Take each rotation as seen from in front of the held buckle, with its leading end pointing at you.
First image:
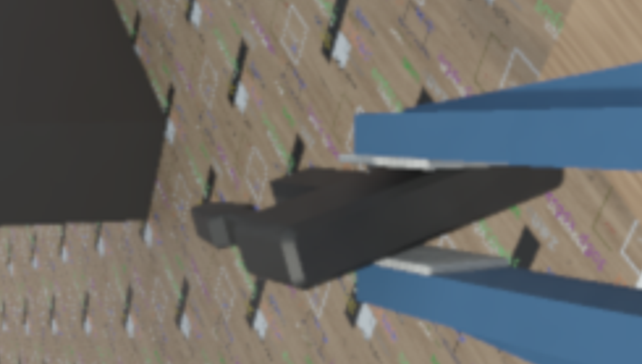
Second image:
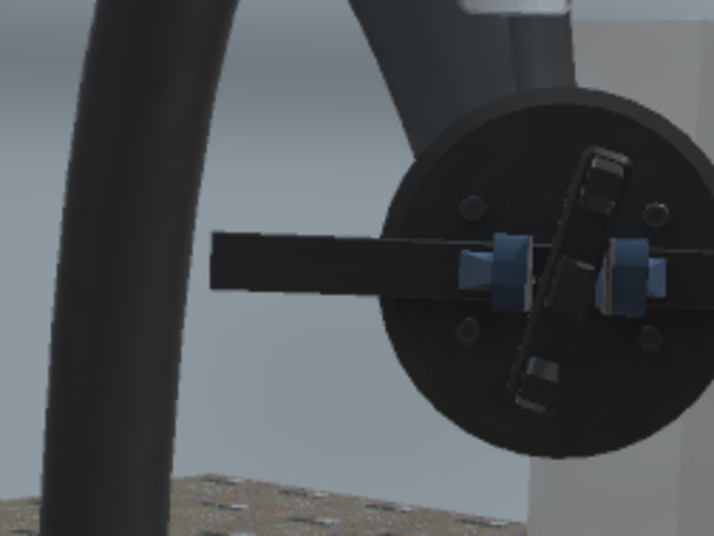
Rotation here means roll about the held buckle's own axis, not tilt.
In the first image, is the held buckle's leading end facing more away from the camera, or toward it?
Away
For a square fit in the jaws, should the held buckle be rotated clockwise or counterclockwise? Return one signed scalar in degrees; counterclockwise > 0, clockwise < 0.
15
